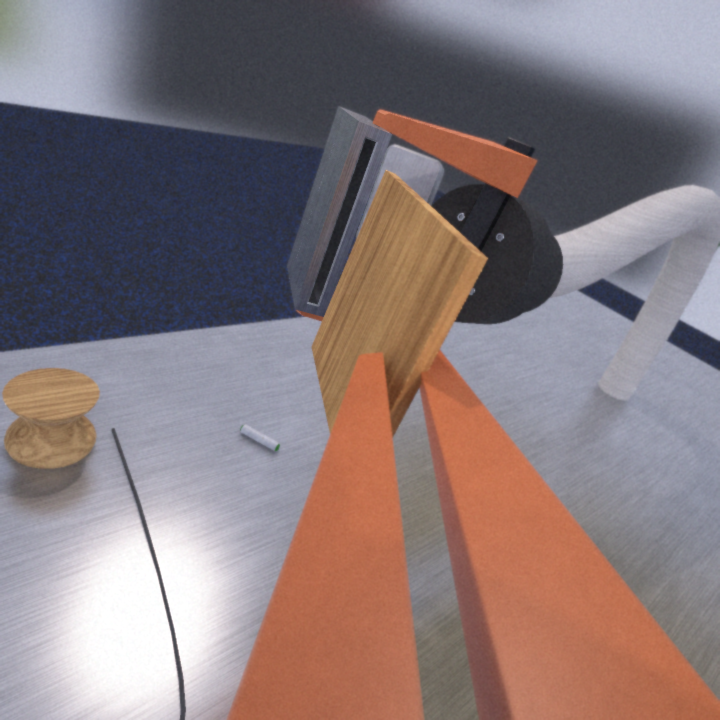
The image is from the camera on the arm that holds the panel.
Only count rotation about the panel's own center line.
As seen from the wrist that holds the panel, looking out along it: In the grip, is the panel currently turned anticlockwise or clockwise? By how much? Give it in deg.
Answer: Clockwise, 28°

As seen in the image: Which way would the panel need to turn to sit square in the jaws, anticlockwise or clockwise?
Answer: Anticlockwise

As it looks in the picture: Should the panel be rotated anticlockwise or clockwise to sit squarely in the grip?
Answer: Anticlockwise

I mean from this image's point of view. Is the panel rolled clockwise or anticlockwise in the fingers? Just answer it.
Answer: Clockwise
